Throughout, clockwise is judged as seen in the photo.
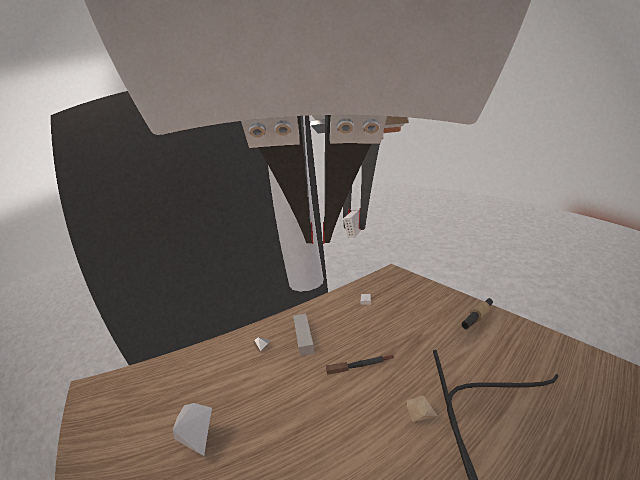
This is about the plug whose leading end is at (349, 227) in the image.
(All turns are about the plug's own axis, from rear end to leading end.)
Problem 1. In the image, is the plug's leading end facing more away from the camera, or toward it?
Toward
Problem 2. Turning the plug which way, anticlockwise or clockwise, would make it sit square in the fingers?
Clockwise
